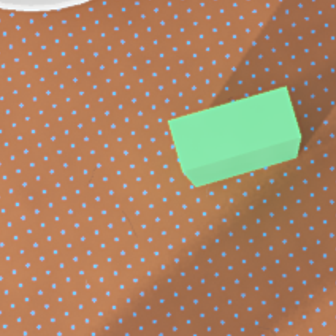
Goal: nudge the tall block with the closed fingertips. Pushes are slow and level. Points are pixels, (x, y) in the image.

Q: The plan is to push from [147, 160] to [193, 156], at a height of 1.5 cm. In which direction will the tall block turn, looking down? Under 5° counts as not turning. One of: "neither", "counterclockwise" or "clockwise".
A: neither
